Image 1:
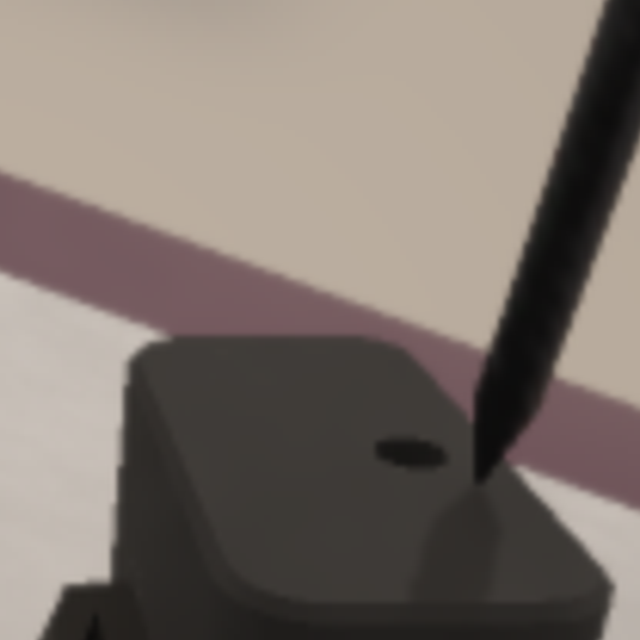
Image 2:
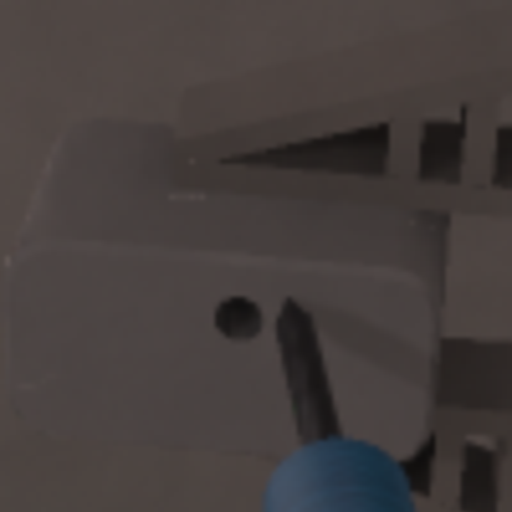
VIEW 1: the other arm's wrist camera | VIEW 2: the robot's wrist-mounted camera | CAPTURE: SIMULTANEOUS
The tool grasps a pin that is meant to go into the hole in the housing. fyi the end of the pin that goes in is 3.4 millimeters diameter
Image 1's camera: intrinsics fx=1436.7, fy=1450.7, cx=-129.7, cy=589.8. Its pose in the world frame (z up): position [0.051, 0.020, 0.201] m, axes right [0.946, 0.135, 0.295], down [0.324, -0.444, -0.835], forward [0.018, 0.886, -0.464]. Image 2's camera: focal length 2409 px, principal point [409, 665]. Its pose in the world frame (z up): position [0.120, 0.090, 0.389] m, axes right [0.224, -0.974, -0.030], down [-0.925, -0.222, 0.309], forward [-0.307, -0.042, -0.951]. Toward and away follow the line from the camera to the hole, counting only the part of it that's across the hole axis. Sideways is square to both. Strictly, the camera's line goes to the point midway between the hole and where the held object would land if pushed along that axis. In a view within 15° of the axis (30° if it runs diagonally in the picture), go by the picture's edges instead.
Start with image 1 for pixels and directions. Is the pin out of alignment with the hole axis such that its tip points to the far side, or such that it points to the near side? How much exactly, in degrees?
Far side, 9 degrees

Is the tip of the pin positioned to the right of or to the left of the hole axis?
Right

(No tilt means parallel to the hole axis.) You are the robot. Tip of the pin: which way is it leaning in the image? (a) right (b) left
b

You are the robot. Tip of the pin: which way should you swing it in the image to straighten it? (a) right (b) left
a

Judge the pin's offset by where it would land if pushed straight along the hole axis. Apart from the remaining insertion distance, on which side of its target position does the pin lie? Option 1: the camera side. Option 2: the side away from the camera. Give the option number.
1
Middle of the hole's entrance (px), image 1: [410, 452]
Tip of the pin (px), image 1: [479, 481]
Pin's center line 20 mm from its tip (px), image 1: [601, 133]
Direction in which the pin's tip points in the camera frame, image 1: [-0.01, 0.76, 0.65]
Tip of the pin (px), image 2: [288, 300]
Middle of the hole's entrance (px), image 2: [238, 319]
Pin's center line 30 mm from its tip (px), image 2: [329, 473]
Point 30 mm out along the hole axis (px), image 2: [200, 500]
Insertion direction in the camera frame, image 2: [0.04, -0.59, 0.81]
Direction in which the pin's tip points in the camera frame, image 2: [-0.15, -0.57, 0.81]
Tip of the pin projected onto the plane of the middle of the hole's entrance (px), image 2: [288, 299]
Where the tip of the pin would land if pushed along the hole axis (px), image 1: [478, 484]

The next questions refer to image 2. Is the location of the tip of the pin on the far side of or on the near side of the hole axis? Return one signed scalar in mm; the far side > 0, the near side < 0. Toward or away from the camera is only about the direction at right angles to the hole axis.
-3.0

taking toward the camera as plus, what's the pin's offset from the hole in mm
+3.0 mm
